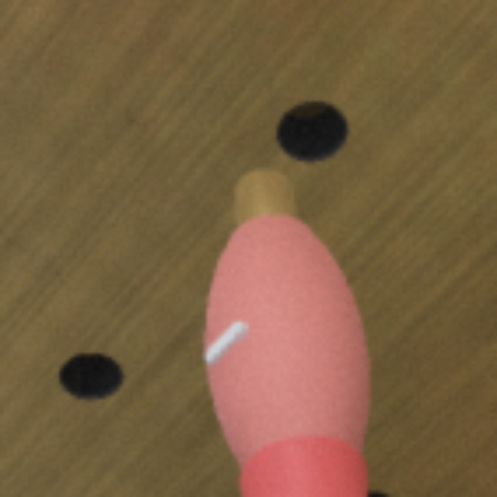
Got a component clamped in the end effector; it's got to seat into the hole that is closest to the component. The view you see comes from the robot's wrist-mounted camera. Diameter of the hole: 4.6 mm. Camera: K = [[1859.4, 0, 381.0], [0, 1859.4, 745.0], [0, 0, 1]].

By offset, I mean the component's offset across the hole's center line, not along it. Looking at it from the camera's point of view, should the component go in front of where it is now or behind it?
behind
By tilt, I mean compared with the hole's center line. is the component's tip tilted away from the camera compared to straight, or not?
no
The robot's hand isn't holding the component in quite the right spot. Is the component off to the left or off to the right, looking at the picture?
It's off to the left.
